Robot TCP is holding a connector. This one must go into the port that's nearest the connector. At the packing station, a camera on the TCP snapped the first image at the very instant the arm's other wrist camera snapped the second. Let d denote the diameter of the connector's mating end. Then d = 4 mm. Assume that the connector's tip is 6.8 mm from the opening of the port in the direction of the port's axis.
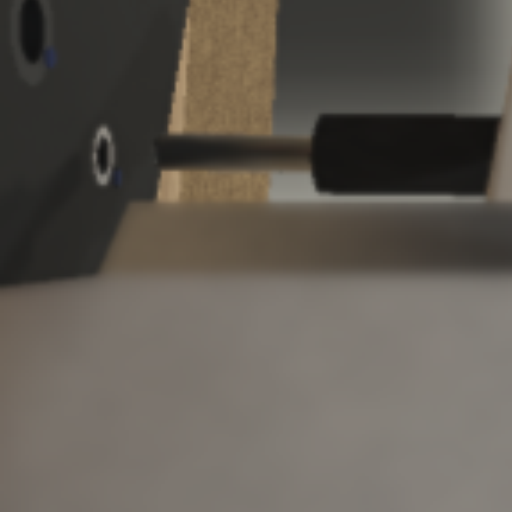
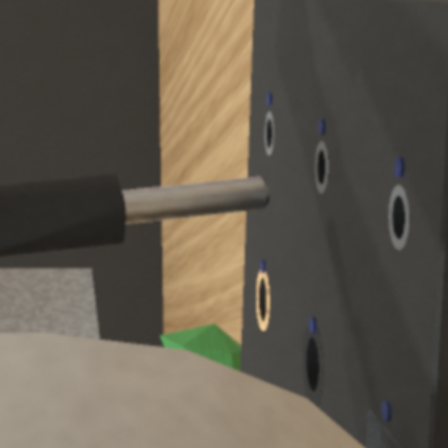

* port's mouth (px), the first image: [102, 155]
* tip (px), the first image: [157, 152]
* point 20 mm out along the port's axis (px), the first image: [288, 153]
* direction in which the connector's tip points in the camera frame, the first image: [-0.99, 0.00, 0.11]
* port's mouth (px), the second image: [321, 167]
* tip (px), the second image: [266, 192]
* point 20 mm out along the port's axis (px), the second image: [155, 165]
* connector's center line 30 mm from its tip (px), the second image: [18, 218]
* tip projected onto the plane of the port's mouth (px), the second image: [323, 192]
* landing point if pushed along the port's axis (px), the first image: [93, 152]
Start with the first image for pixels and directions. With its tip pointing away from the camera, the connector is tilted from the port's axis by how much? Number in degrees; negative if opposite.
7
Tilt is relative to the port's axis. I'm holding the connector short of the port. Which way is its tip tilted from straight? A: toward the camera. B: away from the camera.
B
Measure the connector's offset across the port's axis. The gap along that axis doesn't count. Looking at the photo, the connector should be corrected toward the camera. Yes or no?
No
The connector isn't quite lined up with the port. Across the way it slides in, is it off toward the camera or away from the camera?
toward
